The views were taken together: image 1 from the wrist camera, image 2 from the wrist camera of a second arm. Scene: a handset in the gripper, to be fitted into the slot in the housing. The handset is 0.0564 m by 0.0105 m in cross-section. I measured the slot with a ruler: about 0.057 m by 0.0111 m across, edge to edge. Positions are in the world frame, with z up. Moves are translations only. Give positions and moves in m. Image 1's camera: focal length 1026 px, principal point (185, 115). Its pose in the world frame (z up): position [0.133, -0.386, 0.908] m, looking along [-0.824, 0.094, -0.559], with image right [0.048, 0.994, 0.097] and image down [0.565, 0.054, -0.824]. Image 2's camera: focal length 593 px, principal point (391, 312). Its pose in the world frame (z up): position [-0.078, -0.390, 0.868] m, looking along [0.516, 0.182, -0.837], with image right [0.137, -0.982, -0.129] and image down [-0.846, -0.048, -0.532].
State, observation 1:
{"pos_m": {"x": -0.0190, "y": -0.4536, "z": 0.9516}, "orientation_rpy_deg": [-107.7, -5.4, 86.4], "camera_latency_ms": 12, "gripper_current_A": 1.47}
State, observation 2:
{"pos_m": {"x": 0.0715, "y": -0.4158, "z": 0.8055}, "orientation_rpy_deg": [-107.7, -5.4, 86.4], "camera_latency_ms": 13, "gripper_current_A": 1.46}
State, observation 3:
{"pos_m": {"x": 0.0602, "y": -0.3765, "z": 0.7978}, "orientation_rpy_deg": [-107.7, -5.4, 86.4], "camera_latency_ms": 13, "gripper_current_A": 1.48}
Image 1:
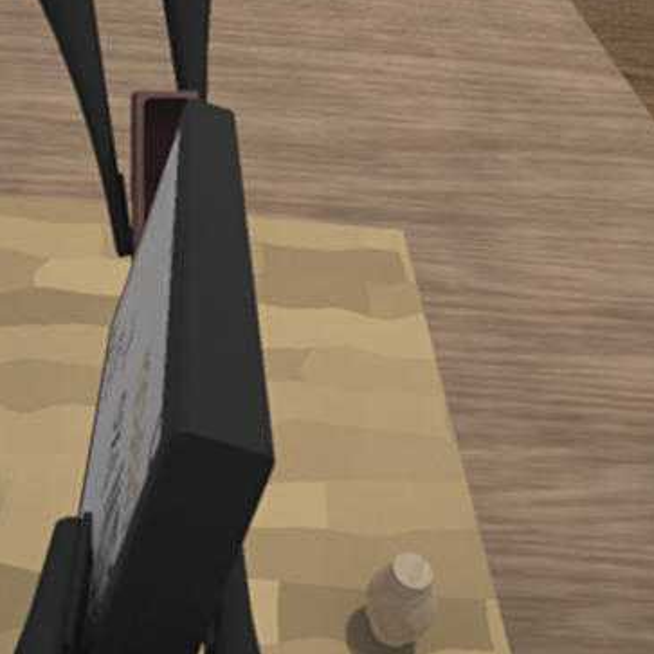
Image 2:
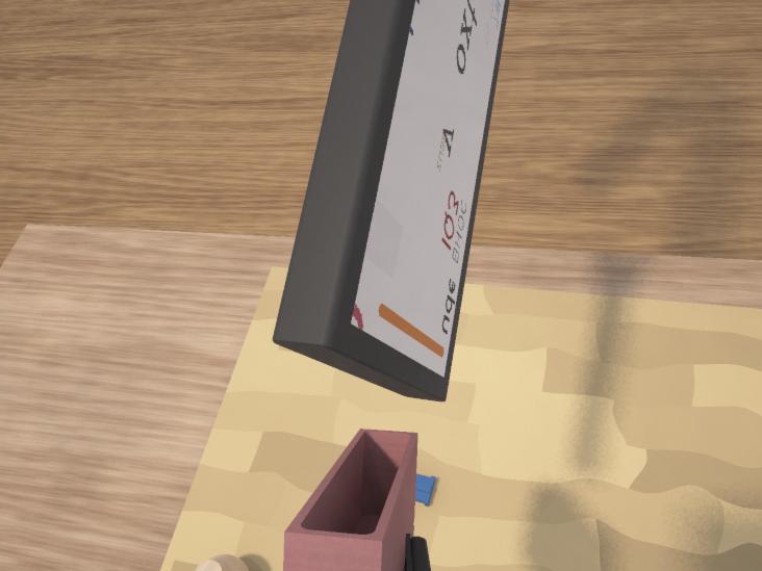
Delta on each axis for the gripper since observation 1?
{"x": 0.0792, "y": 0.0771, "z": -0.1538}
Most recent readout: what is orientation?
[-107.7, -5.4, 86.4]
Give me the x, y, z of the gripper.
{"x": 0.0602, "y": -0.3765, "z": 0.7978}
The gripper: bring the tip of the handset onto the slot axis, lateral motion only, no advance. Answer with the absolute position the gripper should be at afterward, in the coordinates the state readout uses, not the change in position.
{"x": 0.0607, "y": -0.3755, "z": 0.7971}
